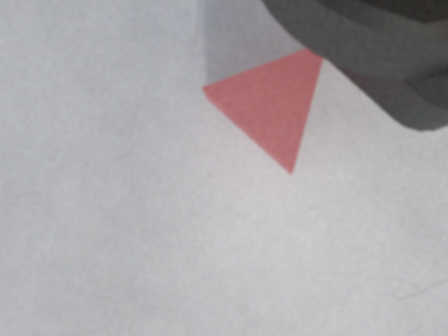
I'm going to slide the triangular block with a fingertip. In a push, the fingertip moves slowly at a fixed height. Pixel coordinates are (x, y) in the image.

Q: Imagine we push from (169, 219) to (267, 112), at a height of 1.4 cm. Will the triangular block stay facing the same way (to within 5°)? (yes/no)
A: yes
